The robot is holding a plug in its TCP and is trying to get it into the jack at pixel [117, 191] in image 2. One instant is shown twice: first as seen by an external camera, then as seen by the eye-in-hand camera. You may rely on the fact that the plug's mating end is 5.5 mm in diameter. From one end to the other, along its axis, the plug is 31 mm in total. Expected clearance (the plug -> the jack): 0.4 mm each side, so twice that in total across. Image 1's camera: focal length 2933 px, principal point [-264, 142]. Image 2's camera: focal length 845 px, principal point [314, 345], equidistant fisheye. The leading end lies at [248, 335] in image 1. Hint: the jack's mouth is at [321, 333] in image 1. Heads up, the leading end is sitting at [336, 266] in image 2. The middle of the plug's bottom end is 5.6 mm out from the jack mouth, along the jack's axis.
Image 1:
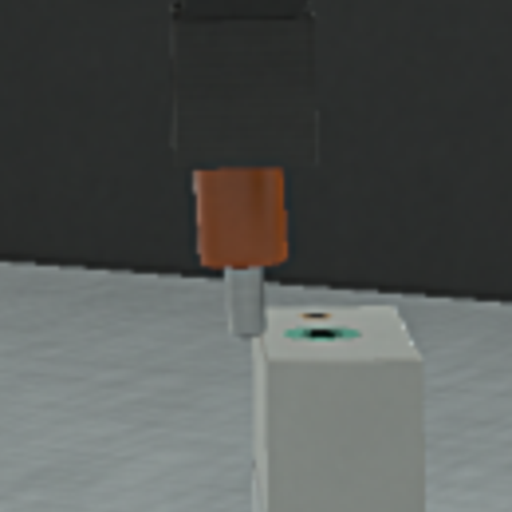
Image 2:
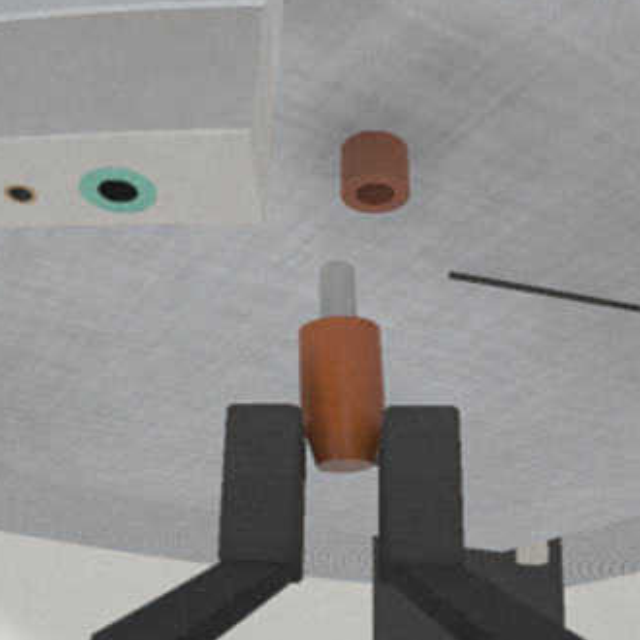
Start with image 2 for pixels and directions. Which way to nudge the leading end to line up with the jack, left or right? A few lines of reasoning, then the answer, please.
Leading end at [336, 266], jack at [117, 191]
Gap along the axis ≈ 5.6 mm
Pushed straight in, it lands at [337, 234]
Its miss has a component of 223.3 px right
Scale that way ≈ 6.65 px/mm
Offset = 223.3 / 6.65 = 33.6 mm
So: left
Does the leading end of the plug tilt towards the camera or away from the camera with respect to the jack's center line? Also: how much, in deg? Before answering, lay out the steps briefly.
Leading end at [336, 266]
30 mm back along its center line: [344, 458]
If it were straight, that would be at [334, 455]
The difference has a component of 2.6 px away from the camera
At about 2.39 px/mm, that's 2.6 / 2.39 = 1.1 mm
Its tail end leans asin(1.1 / 30) = 2° that way, so its leading end points towards the camera
So: towards, 2 deg
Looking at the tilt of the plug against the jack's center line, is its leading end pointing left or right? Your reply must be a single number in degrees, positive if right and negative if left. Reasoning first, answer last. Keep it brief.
Leading end at [336, 266]
30 mm back along its center line: [344, 458]
If it were straight, that would be at [334, 455]
The difference has a component of 11.8 px right
At about 7.15 px/mm, that's 11.8 / 7.15 = 1.7 mm
Its tail end leans asin(1.7 / 30) = 3° that way, so its leading end points left
So: -3
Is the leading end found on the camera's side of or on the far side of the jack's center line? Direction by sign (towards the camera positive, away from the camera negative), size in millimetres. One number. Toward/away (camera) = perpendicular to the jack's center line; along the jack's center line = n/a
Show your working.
Image 2: leading end at [336, 266], jack at [117, 191]
Image 1: leading end at [248, 335], jack at [321, 333]
Let g be the gap along the axis, d the offset away from image 2's camera, and s the offset to the right in image 2
s ≈ 33.6 mm
In image 2 it looks 5.5 mm out along the axis: 0.83 g + 0.55 d - 0.09 s = 5.5
In image 1 it looks -10.3 mm across the axis (right is positive): -1.0 d - 0.1 s = -10.3
Solving: g = 5.7 mm, d = 6.9 mm
So: -6.9
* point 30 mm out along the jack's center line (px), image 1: [318, 137]
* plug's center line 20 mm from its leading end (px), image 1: [239, 196]
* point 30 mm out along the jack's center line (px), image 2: [88, 380]
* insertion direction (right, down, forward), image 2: [0.02, -0.91, 0.42]
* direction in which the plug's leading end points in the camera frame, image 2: [-0.03, -0.93, 0.38]
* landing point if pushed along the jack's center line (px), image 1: [249, 374]
